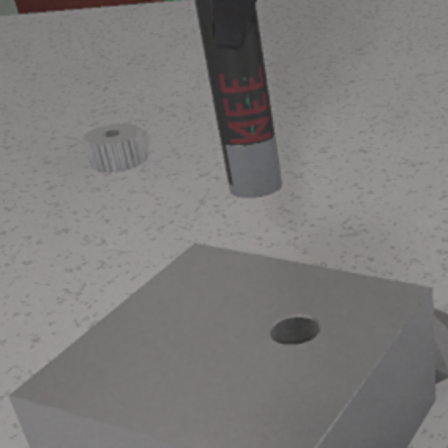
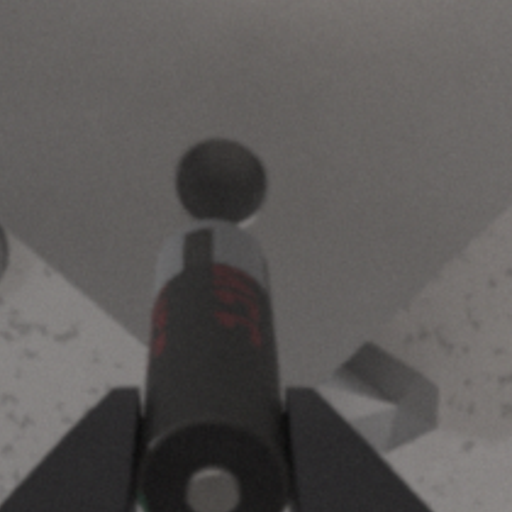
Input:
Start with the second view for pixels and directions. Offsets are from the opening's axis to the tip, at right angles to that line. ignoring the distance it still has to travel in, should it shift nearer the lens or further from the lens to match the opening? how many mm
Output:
further from the lens, 5.0 mm
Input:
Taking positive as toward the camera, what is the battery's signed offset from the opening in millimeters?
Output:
+5.0 mm
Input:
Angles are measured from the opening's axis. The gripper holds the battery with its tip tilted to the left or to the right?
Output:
The tip is tilted to the left.
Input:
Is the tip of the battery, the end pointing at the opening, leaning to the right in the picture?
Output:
No
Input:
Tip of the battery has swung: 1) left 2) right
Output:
1
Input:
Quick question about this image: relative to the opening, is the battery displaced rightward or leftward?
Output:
It's displaced rightward.
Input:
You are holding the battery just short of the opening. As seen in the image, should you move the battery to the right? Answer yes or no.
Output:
No
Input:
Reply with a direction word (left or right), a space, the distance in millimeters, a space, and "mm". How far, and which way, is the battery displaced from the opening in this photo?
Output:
right 1.9 mm
